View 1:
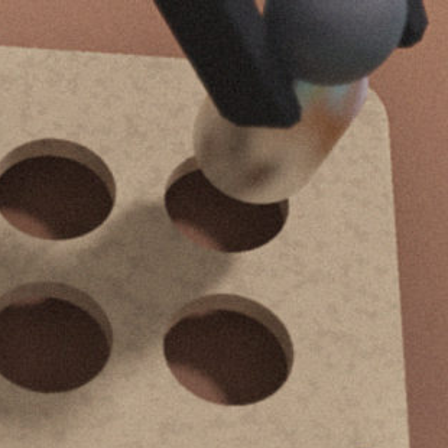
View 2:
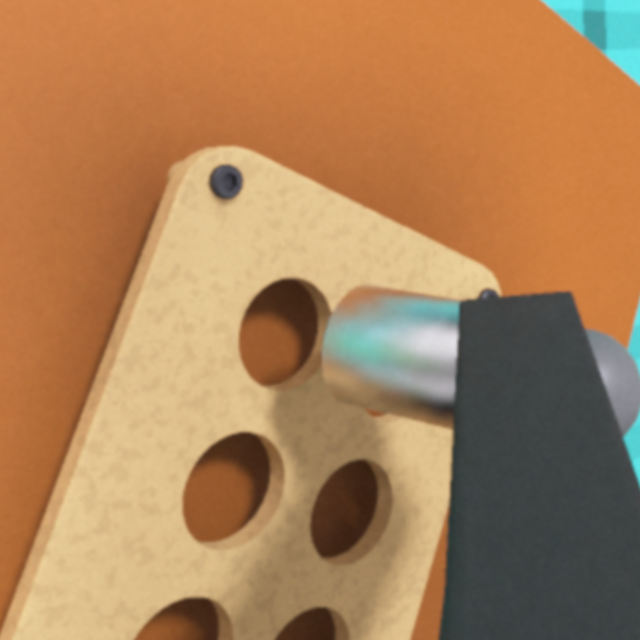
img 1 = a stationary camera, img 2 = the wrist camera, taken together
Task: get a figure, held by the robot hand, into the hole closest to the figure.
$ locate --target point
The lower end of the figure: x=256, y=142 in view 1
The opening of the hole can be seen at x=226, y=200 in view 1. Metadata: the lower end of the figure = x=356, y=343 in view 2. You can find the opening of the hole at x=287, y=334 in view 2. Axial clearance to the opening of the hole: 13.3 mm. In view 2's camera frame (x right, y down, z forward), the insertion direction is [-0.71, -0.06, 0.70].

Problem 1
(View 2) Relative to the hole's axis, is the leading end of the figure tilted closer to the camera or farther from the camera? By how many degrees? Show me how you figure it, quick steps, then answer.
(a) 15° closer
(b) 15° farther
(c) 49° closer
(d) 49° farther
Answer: If it were straight, the figure would be seen about 41° from end-on
It's seen about 56° from end-on
Its back end leans 56 - 41 = 15° farther from the camera, so its leading end points closer to the camera
So: a
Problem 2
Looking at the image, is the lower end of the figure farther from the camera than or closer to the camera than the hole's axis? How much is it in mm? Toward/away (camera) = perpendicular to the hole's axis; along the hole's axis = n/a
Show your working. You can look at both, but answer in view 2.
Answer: View 2: leading end at x=356, y=343, hole at x=287, y=334
View 1: leading end at x=256, y=142, hole at x=226, y=200
Let g be the gap along the axis, d the offset away from view 2's camera, and s the offset downward in view 2
s ≈ -1.0 mm
In view 2 it looks 9.0 mm out along the axis: 0.6 g + 0.8 d = 9.0
In view 1 it looks 7.5 mm out along the axis: 0.61 g - 0.75 d - 0.25 s = 7.5
Solving: g = 13.4 mm, d = 1.2 mm
So: 1.2 mm farther
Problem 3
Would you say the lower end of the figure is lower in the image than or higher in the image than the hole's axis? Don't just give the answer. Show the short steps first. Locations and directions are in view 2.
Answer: Leading end at x=356, y=343, hole at x=287, y=334
Gap along the axis ≈ 13.3 mm
Pushed straight in, it lands at x=296, y=328
Its miss has a component of 7.1 px up in the image
Scale that way ≈ 7.13 px/mm
Offset = 7.1 / 7.13 = 1.0 mm
So: higher
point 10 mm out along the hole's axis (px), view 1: x=241, y=151
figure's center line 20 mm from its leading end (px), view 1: x=301, y=67
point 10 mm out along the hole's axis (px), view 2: x=331, y=344
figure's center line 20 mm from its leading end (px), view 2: x=489, y=370
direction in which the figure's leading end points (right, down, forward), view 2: [-0.86, -0.11, 0.49]
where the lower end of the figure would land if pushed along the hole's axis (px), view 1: x=235, y=208
